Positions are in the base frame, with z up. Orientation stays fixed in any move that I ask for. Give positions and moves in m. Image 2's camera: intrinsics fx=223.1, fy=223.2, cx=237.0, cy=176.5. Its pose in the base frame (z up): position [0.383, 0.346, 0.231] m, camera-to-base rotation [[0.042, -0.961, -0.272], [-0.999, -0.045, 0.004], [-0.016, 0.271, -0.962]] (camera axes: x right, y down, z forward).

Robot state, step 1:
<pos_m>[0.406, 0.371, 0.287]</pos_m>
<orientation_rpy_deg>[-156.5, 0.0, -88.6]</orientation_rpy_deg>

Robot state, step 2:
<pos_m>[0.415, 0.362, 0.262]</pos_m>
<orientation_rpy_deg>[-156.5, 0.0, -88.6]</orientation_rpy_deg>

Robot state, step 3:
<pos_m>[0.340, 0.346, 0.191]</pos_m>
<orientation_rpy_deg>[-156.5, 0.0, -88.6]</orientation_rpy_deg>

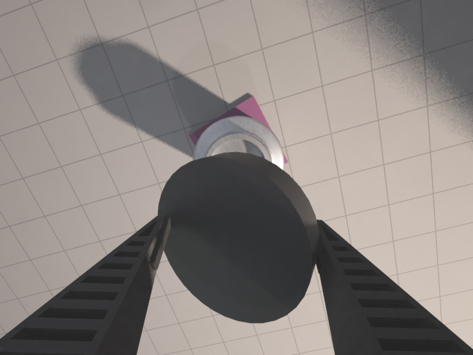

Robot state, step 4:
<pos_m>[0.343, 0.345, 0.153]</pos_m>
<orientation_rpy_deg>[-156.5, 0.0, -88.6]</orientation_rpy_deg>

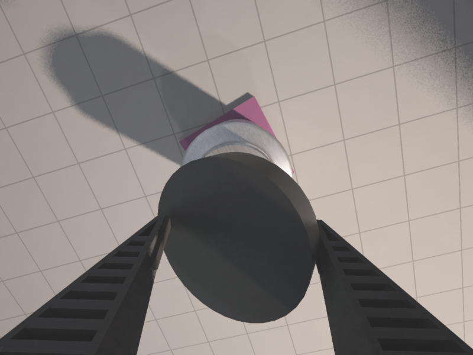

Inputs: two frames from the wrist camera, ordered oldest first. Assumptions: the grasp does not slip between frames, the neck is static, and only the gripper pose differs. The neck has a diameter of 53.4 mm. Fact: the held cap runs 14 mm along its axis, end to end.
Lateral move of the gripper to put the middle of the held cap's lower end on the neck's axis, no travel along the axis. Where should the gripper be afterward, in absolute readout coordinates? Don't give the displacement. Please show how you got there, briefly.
Now at [0.343, 0.345, 0.153]
Move by [0.000, 0.003, 0.000]
x: 0.343 + 0.000 = 0.343
y: 0.345 + 0.003 = 0.348
z: 0.153 + 0.000 = 0.153
Answer: [0.343, 0.348, 0.153]
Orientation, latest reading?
[-156.5, 0.0, -88.6]
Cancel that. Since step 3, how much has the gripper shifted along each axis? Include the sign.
[0.003, -0.001, -0.038]
